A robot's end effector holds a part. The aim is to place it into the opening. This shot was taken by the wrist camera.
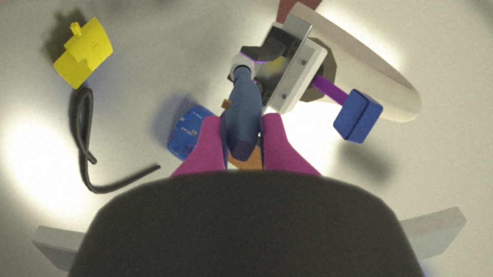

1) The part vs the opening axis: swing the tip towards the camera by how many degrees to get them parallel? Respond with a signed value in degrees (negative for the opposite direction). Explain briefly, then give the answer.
If it were straight, the part would be seen about 18° from end-on
It's seen about 18° from end-on
Its back end leans 18 - 18 = 0°
Answer: 0
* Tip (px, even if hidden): [242, 74]
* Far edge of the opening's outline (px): [242, 81]
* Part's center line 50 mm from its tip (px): [242, 110]
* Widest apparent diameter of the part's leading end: 16 px
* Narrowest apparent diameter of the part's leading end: 15 px
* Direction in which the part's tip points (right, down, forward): [-0.02, -0.55, 0.84]
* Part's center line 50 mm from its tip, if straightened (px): [242, 110]
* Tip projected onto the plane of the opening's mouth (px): [242, 73]
